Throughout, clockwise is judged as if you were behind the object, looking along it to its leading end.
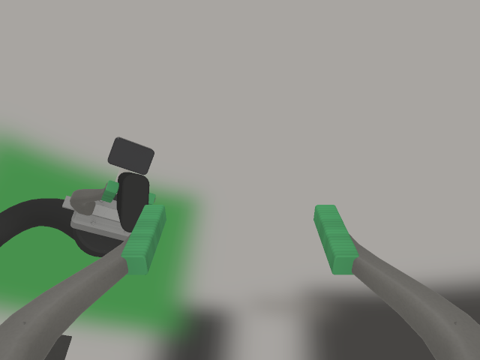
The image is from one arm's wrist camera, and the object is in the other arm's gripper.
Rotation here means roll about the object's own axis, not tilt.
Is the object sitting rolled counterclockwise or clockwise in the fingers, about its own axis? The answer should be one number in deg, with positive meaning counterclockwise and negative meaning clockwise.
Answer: -16
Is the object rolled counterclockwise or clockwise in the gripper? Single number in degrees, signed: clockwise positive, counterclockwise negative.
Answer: 16
